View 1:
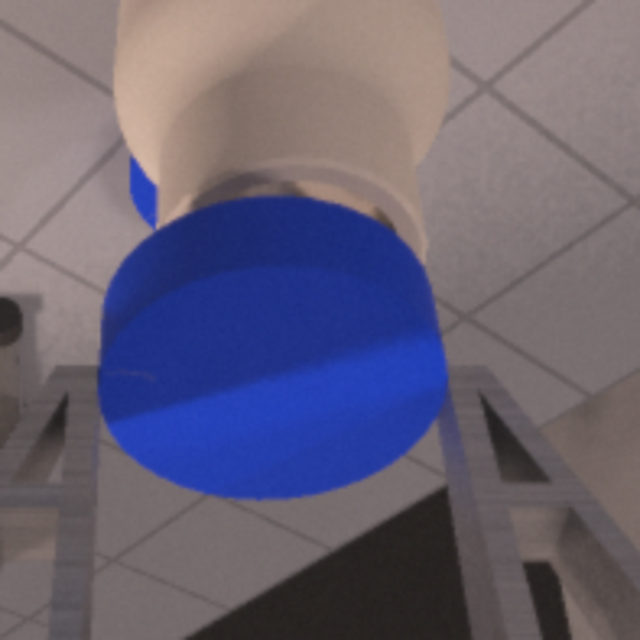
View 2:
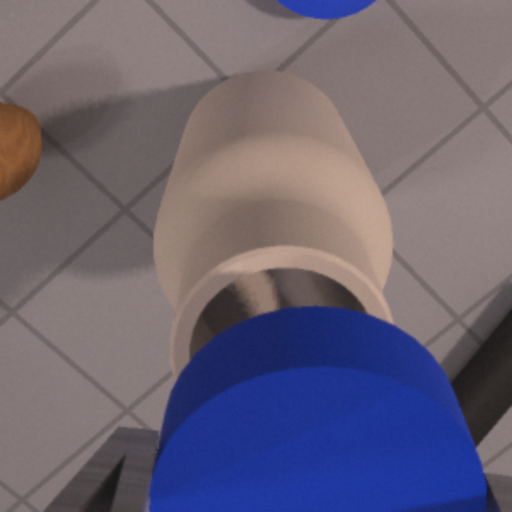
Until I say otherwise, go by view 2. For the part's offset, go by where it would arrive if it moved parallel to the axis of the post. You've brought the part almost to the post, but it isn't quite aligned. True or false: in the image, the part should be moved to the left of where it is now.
True
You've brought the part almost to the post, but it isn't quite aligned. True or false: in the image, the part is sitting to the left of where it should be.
False
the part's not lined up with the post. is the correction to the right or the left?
to the left
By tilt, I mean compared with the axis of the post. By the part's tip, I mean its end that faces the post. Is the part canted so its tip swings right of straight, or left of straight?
Right
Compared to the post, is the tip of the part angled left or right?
Right.
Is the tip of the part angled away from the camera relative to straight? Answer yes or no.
no
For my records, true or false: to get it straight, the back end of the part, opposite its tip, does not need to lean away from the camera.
True
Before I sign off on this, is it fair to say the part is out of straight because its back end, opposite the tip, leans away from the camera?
Yes
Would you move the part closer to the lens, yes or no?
Yes
